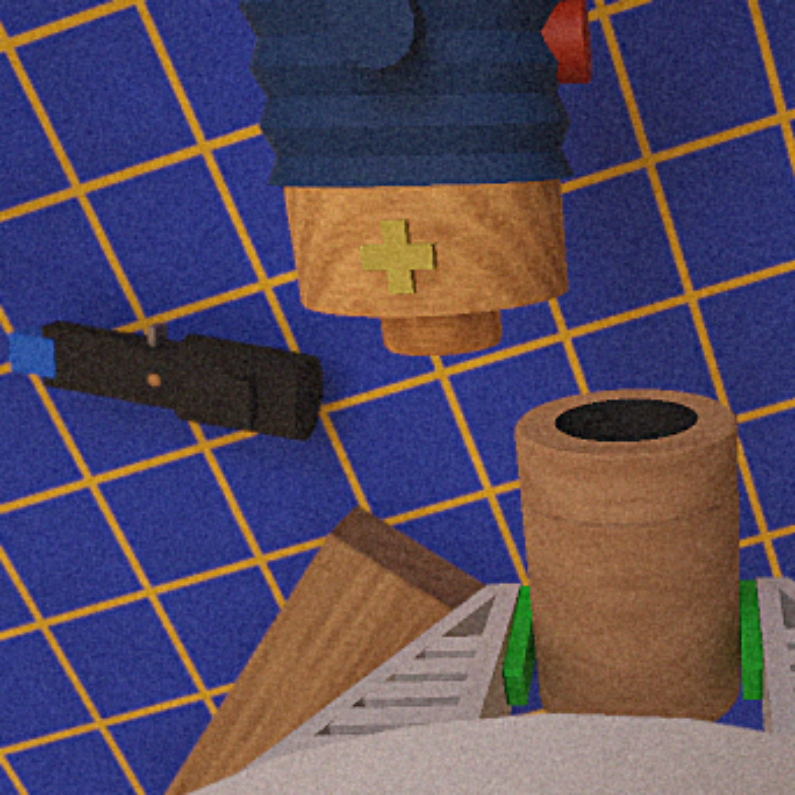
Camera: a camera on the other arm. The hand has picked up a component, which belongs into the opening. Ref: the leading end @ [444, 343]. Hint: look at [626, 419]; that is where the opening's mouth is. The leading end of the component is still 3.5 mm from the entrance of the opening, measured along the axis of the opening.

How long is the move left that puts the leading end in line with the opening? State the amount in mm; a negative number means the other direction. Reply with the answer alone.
-20.4
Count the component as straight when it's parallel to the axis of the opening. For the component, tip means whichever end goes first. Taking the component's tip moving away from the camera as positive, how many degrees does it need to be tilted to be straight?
2°
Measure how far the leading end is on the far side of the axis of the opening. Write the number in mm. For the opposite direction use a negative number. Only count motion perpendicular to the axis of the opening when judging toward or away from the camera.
25.7
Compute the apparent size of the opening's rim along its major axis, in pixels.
143 px
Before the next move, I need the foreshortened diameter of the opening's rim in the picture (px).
43 px
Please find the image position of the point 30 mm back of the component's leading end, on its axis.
[414, 87]
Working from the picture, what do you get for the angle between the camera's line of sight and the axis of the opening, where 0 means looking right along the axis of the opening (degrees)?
73 degrees
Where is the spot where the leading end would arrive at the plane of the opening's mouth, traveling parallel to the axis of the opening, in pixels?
[447, 370]
